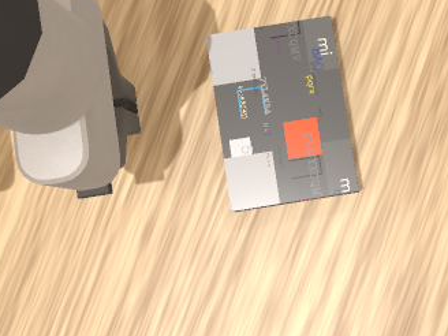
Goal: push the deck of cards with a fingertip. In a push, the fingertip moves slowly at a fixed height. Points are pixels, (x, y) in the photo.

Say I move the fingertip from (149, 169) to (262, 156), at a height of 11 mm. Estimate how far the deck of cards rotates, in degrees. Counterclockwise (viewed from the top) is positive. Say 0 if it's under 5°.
12
